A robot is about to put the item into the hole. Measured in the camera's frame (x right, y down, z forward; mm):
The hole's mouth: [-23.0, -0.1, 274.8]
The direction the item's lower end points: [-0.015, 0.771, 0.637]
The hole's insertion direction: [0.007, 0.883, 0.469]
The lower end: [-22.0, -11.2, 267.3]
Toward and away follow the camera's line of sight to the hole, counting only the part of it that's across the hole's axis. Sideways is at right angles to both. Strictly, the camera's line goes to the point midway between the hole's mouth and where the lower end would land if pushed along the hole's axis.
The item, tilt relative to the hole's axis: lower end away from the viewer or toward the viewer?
away
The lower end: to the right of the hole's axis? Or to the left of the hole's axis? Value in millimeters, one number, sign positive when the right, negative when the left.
0.9
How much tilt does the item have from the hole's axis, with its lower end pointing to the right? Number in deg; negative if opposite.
0
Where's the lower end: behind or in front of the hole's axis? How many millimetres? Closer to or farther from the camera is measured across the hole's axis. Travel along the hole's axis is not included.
1.4 mm in front
